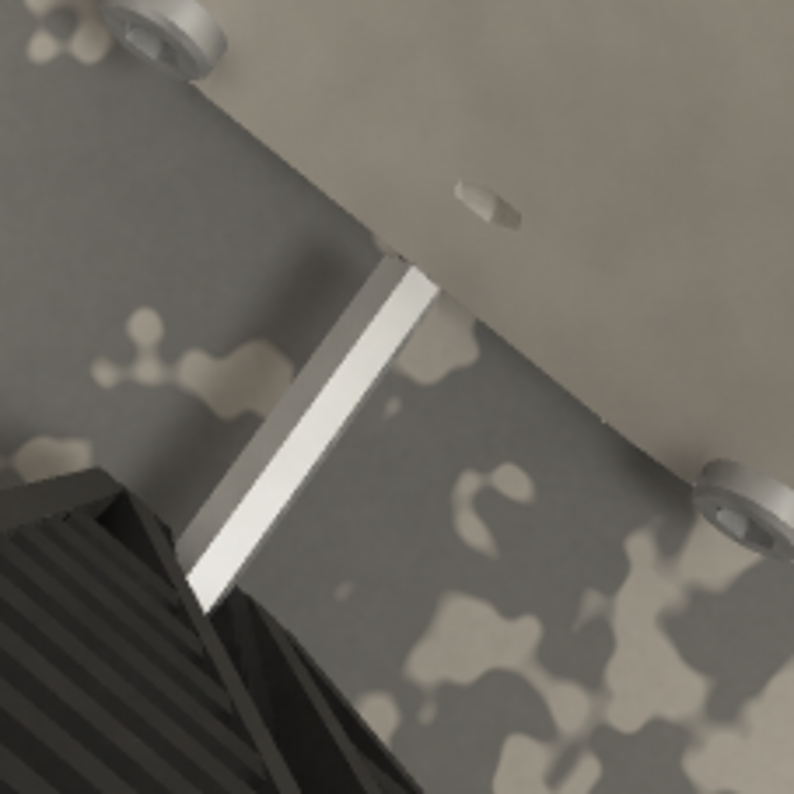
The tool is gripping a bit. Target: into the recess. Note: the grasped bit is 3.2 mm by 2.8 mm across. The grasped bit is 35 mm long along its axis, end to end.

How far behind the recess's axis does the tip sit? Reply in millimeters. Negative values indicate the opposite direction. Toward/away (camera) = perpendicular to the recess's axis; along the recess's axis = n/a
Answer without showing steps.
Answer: 6.3
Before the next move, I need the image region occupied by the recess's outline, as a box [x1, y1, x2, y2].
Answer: [457, 180, 520, 229]
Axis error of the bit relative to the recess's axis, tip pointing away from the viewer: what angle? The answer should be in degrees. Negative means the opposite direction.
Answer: 0
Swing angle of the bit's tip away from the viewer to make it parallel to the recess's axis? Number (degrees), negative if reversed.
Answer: 0
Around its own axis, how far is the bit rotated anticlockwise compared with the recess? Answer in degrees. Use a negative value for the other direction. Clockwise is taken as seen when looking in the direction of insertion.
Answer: -2
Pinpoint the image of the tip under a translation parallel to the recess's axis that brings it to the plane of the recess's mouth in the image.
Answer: (440, 235)
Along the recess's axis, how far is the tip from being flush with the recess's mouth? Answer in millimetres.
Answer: 2.3 mm
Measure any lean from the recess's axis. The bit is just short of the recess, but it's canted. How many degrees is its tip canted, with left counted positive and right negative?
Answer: -2°
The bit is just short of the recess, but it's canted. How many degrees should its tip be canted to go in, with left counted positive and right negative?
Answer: +2°
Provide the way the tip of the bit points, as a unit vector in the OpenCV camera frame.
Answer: [0.60, -0.75, 0.29]
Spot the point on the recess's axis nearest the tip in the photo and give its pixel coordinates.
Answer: (460, 247)
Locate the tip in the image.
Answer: (413, 275)
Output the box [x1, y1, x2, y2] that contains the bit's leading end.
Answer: [386, 253, 441, 297]
